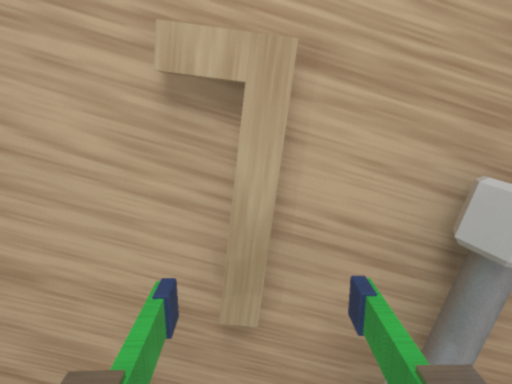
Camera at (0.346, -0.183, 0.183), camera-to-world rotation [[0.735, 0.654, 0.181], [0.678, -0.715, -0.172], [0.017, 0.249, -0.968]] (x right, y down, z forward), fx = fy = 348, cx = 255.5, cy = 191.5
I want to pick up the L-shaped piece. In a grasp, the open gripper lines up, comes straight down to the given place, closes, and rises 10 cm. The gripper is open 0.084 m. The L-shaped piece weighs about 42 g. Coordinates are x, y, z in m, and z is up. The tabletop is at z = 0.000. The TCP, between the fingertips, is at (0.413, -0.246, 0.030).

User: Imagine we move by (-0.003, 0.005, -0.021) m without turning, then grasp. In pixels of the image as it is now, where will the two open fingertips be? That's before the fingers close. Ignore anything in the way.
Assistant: (187, 267) and (341, 265)

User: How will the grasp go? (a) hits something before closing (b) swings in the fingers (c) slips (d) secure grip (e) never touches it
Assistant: d
